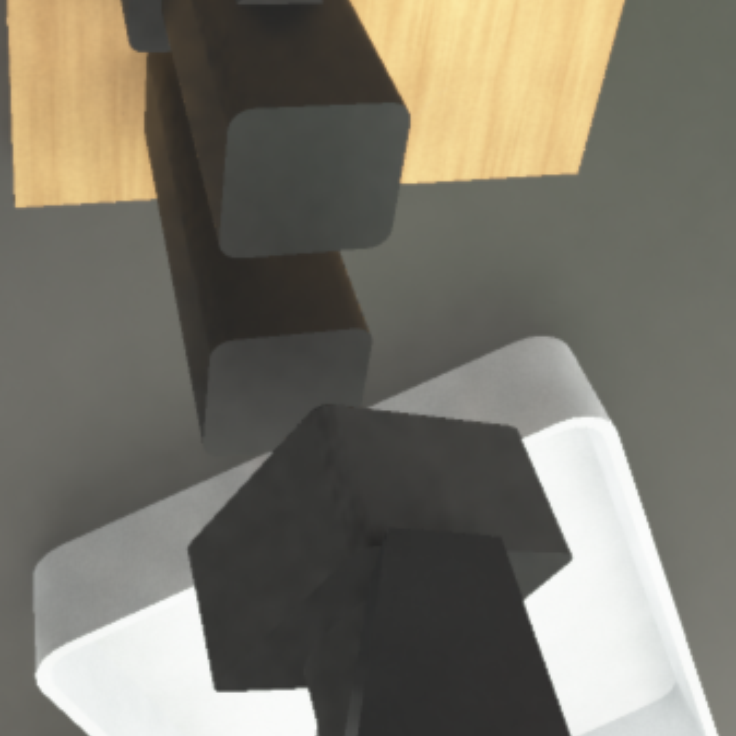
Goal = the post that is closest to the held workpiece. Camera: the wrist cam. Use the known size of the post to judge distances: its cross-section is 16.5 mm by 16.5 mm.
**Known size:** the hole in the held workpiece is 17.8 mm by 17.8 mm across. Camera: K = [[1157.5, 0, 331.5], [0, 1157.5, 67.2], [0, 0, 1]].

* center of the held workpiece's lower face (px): [353, 487]
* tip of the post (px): [286, 394]
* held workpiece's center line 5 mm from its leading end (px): [369, 537]
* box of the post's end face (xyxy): [201, 326, 375, 459]
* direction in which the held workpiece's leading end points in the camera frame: [-0.27, -0.66, 0.70]
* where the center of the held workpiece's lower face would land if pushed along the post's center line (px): [323, 391]
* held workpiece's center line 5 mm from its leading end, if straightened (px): [367, 532]

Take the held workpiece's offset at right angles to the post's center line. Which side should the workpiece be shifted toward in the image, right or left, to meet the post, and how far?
Left, 3.7 mm

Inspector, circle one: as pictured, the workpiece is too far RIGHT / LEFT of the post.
Right

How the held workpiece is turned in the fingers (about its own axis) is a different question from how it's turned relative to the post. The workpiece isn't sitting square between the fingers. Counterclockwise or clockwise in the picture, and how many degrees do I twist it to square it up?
Counterclockwise, 24°

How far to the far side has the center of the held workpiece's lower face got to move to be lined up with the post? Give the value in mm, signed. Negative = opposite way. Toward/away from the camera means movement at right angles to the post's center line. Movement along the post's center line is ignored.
-1.4

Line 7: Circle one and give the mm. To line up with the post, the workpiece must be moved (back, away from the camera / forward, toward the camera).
Forward, toward the camera, 1.4 mm

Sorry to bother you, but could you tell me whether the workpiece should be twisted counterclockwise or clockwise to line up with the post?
Counterclockwise

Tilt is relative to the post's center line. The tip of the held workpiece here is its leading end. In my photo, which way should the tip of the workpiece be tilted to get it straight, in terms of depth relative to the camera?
Away from the camera

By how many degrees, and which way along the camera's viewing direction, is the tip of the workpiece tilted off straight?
10° toward the camera
